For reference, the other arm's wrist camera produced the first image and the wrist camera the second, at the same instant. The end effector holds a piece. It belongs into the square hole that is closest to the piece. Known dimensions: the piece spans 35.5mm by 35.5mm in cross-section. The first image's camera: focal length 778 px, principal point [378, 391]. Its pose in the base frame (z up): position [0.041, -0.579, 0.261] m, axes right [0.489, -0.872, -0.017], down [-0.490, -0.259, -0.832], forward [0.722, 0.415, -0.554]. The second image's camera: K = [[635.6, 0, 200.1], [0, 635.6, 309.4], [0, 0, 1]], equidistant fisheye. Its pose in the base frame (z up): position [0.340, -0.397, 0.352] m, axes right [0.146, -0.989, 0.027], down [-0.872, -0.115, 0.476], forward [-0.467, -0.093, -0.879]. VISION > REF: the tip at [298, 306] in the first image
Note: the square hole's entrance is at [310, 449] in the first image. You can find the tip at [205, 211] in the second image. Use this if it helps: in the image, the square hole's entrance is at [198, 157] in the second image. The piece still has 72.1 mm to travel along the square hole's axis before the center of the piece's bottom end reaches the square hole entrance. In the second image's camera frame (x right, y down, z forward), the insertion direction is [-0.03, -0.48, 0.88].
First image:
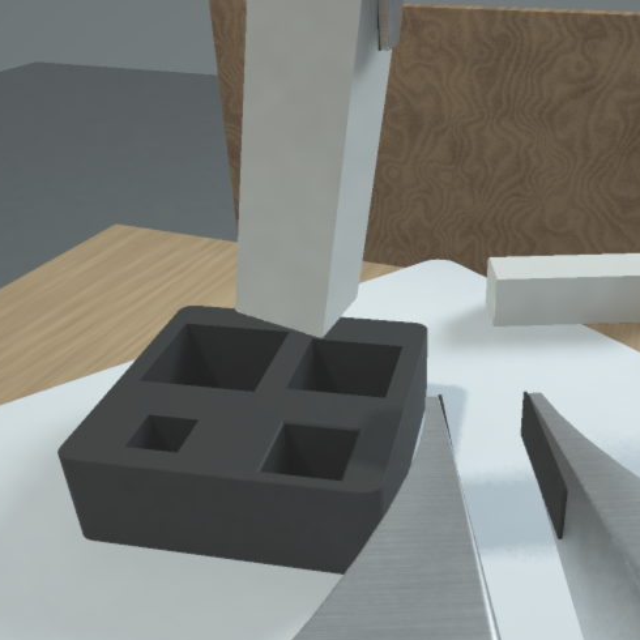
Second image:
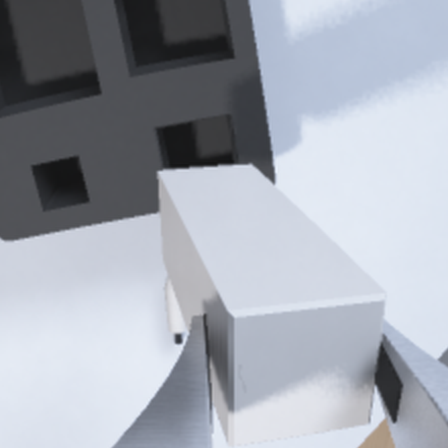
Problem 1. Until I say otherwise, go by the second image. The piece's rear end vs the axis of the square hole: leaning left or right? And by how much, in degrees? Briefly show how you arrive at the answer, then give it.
Tip at [205, 211]
50 mm back along its center line: [236, 260]
If it were straight, that would be at [211, 265]
The difference has a component of 25.0 px right
At about 3.2 px/mm, that's 25.0 / 3.2 = 7.8 mm
Its rear end leans asin(7.8 / 50) = 9° that way, so its tip points left
So: right, 9°
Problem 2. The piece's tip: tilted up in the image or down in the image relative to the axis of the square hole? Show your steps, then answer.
Tip at [205, 211]
50 mm back along its center line: [236, 260]
If it were straight, that would be at [211, 265]
The difference has a component of 4.0 px up in the image
At about 2.93 px/mm, that's 4.0 / 2.93 = 1.4 mm
Its rear end leans asin(1.4 / 50) = 2° that way, so its tip points down in the image
So: down
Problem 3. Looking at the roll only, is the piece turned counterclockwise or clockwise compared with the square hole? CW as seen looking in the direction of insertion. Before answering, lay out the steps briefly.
Across its tip, its midline runs from [162, 215] to [248, 208]
Matched to the square hole, that would run from [163, 221] to [247, 202]
So it's rolled about 8° clockwise
So: clockwise
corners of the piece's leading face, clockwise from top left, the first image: [239, 312], [277, 277], [353, 300], [320, 338]
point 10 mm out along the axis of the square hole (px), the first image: [309, 430]
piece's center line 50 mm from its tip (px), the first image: [309, 182]
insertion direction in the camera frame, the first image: [0.02, 0.83, 0.55]
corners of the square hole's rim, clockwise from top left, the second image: [155, 128], [229, 115], [240, 185], [169, 197]
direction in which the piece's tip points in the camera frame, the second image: [-0.18, -0.44, 0.88]
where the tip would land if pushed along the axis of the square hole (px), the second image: [200, 162]
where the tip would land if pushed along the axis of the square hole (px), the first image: [310, 452]
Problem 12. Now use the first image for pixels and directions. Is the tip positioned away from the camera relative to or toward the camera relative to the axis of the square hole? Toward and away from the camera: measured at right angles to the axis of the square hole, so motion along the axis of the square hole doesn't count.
toward
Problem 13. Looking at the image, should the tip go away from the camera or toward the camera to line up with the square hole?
away
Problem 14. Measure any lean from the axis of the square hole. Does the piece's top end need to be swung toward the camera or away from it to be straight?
The top end needs to be swung away from the camera.
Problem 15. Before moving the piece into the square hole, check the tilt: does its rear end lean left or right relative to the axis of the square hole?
right
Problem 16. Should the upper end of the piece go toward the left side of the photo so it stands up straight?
Yes
